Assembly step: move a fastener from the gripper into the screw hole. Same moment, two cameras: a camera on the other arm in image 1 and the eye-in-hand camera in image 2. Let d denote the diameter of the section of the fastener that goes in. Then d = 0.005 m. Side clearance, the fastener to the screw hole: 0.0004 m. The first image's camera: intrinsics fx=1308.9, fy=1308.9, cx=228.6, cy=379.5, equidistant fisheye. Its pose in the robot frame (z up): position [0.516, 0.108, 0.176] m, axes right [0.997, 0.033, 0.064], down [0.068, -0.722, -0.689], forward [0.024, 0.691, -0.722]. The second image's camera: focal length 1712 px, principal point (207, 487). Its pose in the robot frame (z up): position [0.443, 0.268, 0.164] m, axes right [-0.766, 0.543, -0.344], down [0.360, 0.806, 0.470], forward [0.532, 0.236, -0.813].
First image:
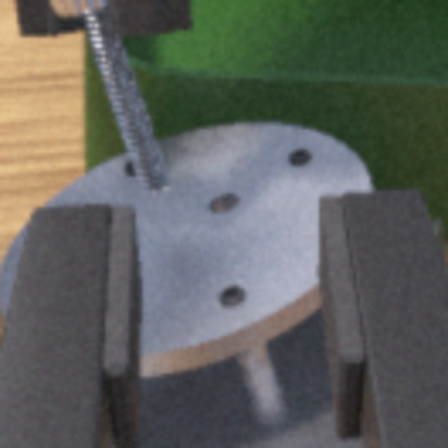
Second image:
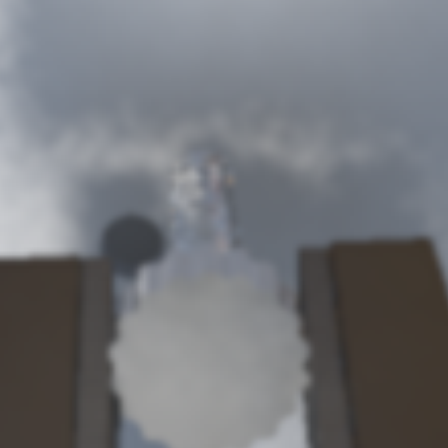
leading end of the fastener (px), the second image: (200, 179)
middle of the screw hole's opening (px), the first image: (223, 203)
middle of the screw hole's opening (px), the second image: (132, 247)
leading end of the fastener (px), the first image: (156, 187)
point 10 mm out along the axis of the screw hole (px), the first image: (207, 154)
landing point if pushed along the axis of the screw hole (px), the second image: (202, 157)
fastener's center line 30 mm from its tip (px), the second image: (207, 309)
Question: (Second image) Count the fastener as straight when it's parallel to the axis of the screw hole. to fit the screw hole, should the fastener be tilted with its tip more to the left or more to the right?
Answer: right
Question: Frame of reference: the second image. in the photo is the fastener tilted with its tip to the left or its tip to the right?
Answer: left
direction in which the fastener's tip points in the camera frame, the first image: [0.26, 0.78, 0.57]
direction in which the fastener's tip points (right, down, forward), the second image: [-0.02, -0.44, 0.90]
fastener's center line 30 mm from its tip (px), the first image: (100, 26)
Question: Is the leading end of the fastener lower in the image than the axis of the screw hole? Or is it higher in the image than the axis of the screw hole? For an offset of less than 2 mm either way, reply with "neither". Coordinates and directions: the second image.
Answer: higher
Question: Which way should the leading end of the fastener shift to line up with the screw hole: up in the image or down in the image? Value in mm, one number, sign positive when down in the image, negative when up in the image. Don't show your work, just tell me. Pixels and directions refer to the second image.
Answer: 8
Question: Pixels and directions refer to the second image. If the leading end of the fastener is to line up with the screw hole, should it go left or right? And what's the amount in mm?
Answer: left, 6 mm
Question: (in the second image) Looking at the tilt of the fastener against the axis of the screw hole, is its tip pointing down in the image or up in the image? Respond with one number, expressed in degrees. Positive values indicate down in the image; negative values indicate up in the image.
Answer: -2.8
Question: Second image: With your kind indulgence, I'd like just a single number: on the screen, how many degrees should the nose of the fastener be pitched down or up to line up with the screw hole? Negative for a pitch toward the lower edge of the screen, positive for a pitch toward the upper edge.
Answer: -2.8°
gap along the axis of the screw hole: 8 mm
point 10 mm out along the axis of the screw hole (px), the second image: (125, 280)
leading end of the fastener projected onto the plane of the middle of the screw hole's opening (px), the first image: (169, 224)
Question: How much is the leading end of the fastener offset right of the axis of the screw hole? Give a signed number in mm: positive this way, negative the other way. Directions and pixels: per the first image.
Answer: -10
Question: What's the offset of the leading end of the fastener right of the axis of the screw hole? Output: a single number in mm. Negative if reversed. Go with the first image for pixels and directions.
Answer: -10
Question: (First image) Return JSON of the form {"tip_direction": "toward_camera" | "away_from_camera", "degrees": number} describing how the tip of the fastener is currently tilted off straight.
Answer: {"tip_direction": "toward_camera", "degrees": 3.4}
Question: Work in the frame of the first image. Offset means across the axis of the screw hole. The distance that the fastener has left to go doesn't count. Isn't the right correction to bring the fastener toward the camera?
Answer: No
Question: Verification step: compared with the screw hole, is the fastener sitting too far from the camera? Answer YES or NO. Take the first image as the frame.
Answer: NO
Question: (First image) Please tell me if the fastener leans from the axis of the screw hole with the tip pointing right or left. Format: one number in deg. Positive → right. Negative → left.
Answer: -0.7
